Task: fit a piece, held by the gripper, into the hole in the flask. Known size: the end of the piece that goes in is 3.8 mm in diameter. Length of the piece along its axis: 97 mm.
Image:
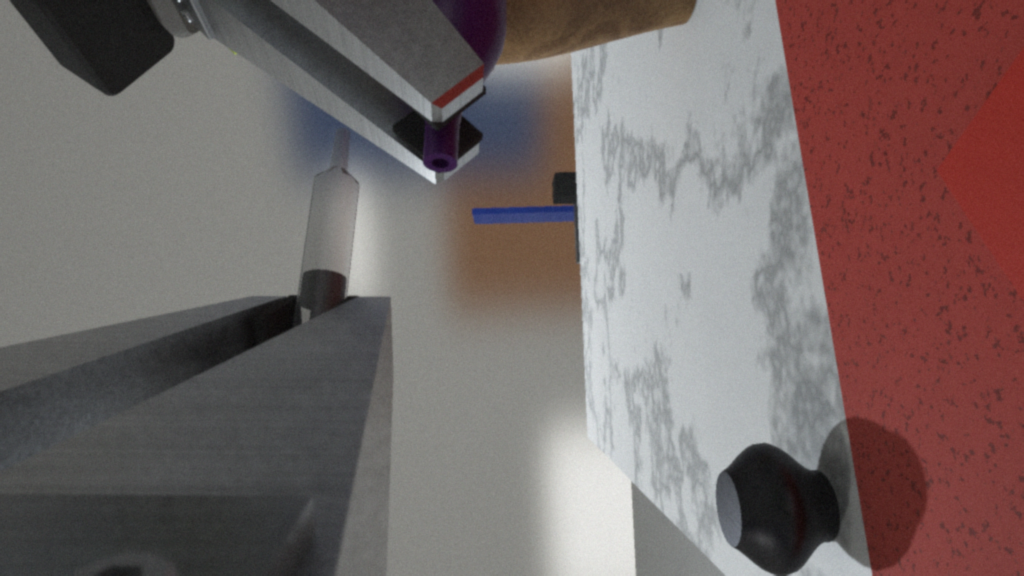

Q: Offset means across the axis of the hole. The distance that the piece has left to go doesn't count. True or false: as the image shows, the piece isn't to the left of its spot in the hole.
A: False
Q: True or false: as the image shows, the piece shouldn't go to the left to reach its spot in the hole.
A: True
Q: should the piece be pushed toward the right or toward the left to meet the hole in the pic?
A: toward the right
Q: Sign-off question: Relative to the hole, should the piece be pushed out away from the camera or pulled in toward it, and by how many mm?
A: Out away from the camera, 7.8 mm
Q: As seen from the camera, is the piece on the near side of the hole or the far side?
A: near
